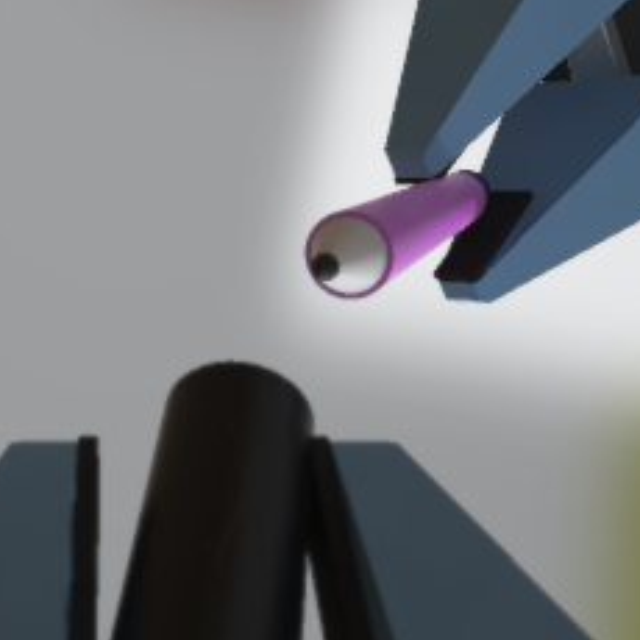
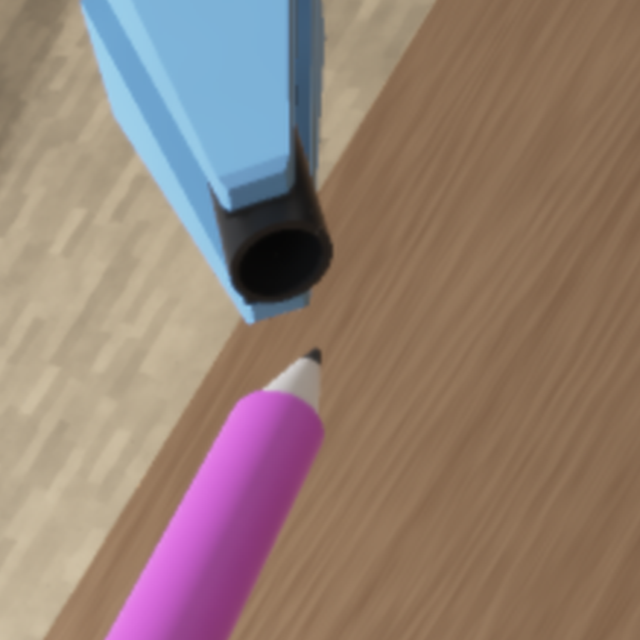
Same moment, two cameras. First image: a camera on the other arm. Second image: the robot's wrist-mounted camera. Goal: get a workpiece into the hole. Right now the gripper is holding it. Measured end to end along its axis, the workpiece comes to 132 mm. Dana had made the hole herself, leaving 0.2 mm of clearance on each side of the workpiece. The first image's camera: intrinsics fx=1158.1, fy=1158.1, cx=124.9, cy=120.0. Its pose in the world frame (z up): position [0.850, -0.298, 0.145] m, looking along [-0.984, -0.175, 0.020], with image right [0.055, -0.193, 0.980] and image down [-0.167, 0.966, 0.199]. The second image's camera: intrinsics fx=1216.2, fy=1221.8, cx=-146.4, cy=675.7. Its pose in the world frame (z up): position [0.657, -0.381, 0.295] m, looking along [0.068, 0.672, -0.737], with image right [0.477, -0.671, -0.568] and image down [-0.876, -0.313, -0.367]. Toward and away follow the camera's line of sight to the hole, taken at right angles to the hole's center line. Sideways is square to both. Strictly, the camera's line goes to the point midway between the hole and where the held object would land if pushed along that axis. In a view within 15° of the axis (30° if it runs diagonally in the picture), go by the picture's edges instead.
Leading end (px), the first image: [316, 271]
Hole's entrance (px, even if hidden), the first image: [238, 421]
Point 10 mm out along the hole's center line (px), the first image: [249, 352]
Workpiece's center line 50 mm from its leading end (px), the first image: [398, 229]
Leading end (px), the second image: [316, 351]
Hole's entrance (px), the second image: [280, 263]
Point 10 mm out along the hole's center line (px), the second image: [293, 313]
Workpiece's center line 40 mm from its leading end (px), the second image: [203, 571]
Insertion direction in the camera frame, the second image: [0.02, -0.84, 0.55]
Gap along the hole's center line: 23.7 mm
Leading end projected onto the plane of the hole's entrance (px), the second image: [282, 226]
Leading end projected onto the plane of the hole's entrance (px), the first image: [306, 421]

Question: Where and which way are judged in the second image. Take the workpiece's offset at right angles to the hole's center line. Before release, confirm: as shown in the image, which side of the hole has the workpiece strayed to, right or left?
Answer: Right

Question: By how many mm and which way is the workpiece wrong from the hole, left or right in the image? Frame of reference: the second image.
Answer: 1.4 mm right

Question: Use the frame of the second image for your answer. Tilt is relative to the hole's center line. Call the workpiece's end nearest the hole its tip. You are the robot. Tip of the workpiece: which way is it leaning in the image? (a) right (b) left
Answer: a

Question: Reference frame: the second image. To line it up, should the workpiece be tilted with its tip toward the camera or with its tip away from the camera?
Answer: Tilt it 16.4° with its tip toward the camera.

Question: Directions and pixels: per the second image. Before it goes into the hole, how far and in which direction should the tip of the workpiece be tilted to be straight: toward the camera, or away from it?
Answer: 16.4° toward the camera

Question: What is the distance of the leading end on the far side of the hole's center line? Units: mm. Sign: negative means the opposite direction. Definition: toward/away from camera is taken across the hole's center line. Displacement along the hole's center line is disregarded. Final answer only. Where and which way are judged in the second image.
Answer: -5.8

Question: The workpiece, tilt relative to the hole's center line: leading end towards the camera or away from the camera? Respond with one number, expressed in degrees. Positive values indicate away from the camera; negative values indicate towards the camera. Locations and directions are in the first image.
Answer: -24.7

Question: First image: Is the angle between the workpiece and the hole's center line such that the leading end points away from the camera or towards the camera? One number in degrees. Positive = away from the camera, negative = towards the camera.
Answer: -24.7

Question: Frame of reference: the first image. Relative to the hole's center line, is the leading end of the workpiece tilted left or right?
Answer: Left
